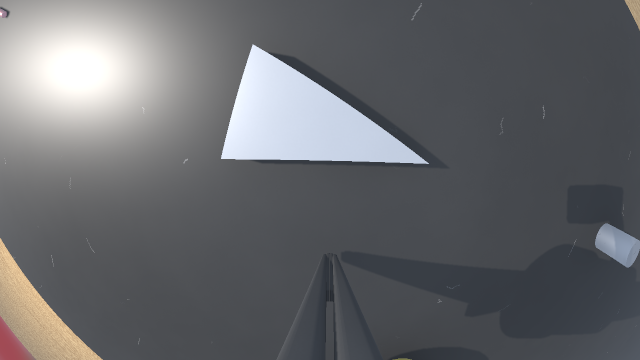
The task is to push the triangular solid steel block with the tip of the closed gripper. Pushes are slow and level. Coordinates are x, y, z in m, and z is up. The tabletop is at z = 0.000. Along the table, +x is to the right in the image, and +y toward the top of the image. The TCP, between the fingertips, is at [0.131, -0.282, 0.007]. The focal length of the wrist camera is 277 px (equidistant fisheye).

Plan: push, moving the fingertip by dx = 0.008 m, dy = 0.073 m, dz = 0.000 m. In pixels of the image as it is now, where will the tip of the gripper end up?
[348, 114]

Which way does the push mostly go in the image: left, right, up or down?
up

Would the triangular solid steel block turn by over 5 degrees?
Yes.
